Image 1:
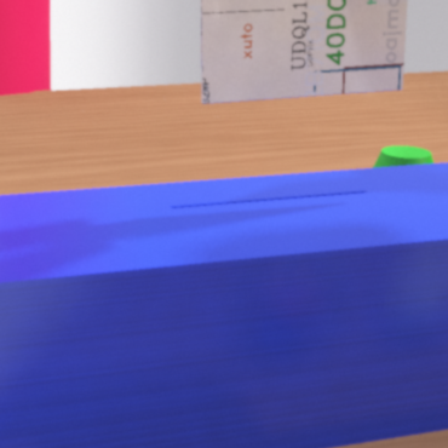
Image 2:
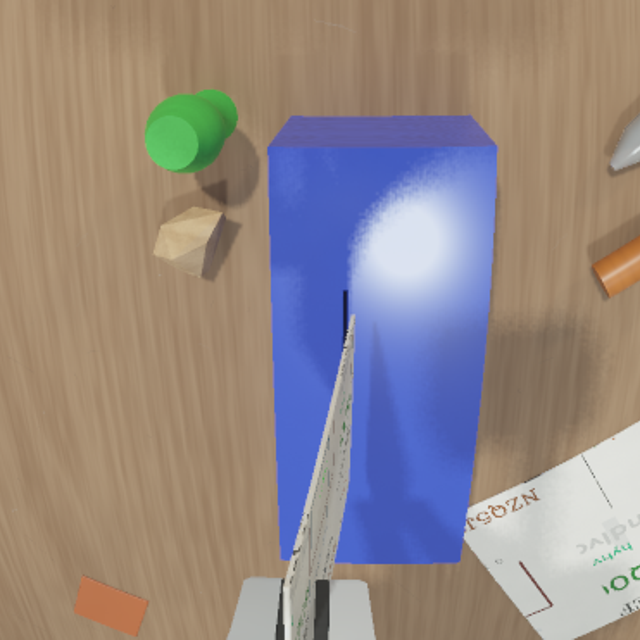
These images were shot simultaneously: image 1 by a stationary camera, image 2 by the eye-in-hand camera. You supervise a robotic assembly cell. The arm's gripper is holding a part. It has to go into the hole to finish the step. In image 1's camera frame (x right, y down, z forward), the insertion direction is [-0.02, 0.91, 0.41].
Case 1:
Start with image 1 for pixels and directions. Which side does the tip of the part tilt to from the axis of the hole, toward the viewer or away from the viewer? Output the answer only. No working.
Toward

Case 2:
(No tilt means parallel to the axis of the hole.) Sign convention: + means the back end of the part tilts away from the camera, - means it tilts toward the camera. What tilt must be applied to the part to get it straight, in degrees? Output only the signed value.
-3

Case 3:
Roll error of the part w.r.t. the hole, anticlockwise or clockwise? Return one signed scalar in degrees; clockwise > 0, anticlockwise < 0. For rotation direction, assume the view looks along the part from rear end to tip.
1

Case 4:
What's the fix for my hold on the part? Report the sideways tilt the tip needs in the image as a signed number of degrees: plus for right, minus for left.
-3°

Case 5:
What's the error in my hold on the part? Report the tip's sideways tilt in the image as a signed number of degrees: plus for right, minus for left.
3°

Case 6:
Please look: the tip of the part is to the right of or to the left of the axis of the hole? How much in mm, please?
Right, 7 mm
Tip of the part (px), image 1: (304, 96)
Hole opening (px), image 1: (271, 199)
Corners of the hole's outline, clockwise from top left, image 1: (175, 206), (360, 191), (363, 192), (176, 207)
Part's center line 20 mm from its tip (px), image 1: (306, 12)
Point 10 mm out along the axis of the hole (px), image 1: (273, 161)
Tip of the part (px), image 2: (350, 405)
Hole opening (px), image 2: (344, 373)
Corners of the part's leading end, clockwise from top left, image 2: (351, 319), (355, 319), (349, 478), (345, 478)
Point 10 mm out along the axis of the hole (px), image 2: (342, 390)
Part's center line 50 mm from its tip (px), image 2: (322, 541)
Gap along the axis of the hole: 27 mm
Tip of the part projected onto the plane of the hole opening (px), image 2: (354, 355)
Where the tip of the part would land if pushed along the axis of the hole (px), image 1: (297, 200)
